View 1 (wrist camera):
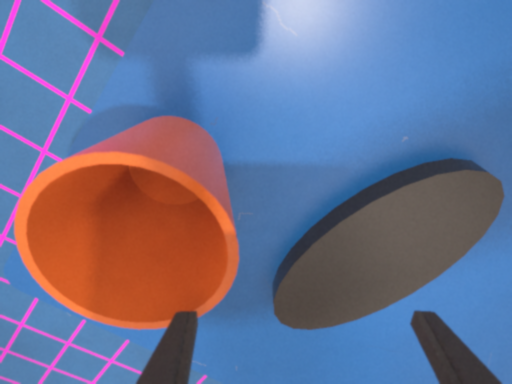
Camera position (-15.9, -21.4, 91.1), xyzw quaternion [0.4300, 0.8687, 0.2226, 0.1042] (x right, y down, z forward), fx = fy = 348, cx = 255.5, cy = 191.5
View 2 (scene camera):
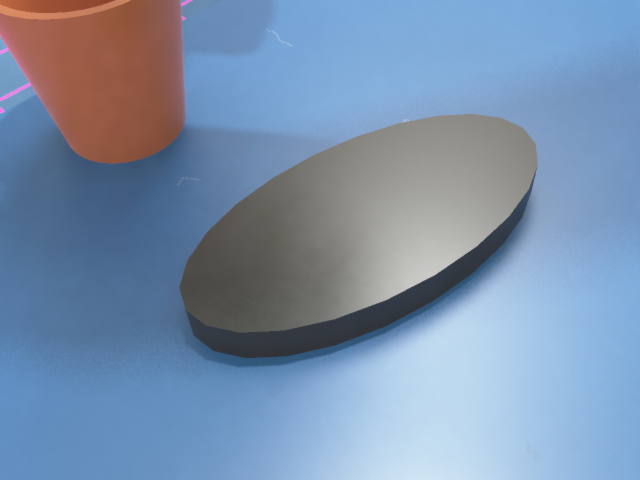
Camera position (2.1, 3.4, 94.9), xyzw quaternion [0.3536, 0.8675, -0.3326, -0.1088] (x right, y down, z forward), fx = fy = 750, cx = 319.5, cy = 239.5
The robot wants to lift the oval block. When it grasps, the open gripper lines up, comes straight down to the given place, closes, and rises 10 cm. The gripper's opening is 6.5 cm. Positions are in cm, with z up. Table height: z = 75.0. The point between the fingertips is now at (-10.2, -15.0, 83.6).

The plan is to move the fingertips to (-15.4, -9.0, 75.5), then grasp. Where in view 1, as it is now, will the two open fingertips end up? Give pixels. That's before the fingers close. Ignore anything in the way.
(377, 182) and (505, 183)

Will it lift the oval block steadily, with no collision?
No
